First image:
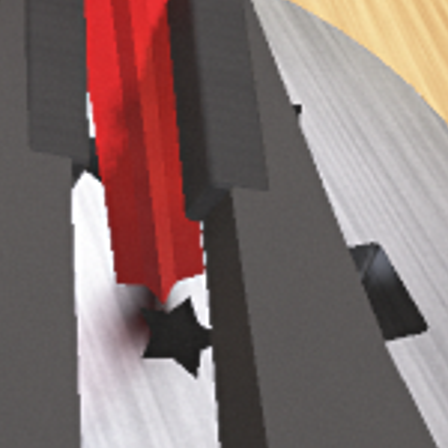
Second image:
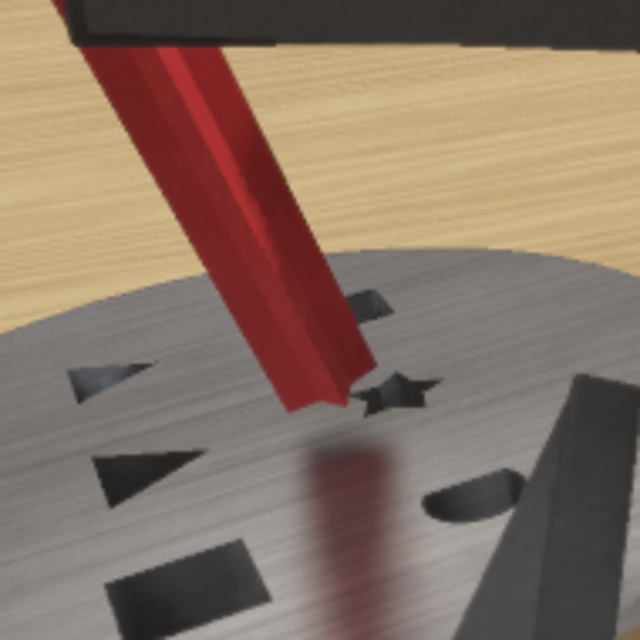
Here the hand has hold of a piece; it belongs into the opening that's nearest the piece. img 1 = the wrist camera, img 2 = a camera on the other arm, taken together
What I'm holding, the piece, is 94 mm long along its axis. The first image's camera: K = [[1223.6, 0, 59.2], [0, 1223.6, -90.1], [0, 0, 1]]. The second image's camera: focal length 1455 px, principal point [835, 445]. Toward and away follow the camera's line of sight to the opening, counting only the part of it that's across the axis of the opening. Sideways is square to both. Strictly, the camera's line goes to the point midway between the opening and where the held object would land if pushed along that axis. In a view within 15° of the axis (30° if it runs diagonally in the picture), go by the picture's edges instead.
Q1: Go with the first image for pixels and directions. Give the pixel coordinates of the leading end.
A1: [158, 267]
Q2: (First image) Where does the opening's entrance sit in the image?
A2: [178, 335]
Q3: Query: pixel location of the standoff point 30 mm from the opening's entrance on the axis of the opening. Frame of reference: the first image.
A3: [221, 209]
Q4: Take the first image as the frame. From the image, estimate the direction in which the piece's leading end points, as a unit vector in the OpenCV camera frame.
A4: [0.12, 0.85, 0.51]
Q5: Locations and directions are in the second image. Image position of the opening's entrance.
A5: [395, 393]
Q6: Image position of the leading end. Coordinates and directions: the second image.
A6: [327, 381]
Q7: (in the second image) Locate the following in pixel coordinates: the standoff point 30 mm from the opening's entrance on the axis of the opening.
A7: [346, 188]
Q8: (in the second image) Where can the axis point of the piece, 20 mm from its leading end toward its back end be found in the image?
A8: [266, 266]
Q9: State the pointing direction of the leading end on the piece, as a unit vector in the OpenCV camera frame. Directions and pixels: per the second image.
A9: [0.13, 0.69, 0.72]
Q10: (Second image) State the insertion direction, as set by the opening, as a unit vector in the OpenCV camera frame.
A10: [0.06, 0.86, 0.51]
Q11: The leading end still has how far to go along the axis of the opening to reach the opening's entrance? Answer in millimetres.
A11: 5.1 mm
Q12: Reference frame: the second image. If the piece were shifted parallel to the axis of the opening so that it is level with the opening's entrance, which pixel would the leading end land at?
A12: [336, 414]
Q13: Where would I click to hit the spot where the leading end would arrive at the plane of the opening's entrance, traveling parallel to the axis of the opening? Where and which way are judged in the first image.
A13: [152, 287]
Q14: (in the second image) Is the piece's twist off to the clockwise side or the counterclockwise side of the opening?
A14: clockwise
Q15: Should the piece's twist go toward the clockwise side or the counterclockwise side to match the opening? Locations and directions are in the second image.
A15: counterclockwise
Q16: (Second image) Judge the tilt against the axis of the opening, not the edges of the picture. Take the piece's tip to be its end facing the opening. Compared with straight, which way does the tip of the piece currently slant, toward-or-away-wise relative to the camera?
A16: Away from the camera
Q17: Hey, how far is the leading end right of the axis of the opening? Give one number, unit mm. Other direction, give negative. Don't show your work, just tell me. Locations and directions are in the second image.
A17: -8.2
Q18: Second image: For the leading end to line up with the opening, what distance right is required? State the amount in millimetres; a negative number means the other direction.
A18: +8.2
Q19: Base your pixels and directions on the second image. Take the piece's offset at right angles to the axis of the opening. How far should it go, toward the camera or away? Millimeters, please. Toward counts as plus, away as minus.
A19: -2.3 mm
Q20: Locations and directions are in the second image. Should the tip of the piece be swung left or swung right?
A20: It should be swung left.
